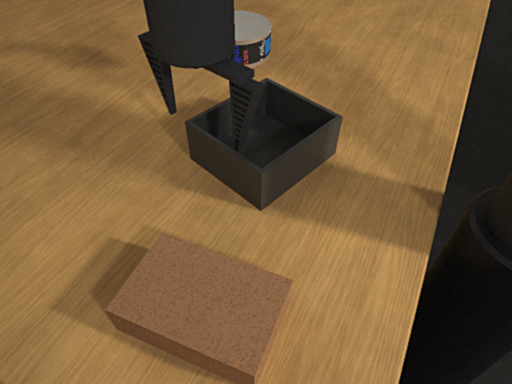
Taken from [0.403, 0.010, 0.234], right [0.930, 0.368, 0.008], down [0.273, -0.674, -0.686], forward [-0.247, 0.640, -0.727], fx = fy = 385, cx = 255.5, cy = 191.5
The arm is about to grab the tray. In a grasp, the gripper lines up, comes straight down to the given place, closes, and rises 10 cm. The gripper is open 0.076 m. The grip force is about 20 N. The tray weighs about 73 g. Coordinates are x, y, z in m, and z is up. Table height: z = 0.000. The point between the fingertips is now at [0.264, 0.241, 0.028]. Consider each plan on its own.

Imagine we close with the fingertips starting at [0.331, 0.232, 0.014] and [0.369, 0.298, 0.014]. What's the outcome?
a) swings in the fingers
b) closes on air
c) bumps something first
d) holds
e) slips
d

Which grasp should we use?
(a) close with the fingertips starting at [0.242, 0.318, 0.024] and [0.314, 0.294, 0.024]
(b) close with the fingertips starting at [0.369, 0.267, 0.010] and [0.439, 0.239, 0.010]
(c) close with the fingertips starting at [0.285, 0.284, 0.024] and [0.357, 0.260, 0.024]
(a)
